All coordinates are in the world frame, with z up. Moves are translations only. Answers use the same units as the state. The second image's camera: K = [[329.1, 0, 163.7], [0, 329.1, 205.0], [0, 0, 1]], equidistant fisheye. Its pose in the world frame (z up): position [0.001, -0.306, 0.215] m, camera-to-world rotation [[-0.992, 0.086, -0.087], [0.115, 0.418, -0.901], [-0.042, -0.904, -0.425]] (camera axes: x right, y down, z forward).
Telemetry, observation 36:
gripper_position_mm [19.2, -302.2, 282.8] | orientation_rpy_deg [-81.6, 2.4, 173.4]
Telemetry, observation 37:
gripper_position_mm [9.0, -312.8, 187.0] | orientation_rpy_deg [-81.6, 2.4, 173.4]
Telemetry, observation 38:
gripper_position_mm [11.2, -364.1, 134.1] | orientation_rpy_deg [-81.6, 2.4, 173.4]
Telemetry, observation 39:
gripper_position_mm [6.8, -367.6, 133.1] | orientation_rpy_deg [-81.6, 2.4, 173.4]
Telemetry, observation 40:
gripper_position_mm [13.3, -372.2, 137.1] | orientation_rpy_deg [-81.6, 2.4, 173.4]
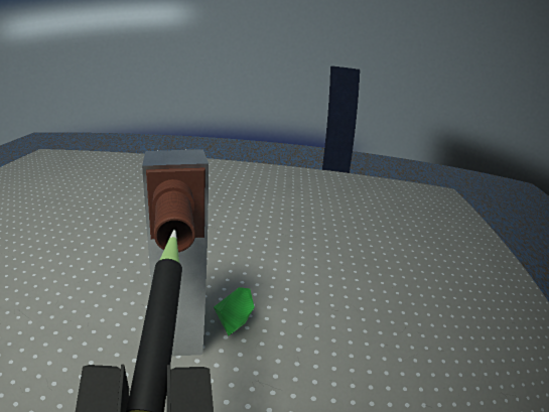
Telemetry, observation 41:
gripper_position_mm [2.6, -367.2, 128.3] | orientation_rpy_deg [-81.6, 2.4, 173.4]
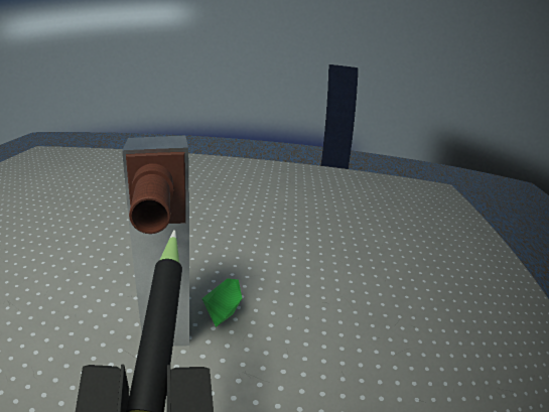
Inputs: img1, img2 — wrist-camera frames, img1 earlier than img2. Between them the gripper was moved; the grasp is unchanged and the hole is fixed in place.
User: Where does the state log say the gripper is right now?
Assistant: [2.6, -367.2, 128.3]
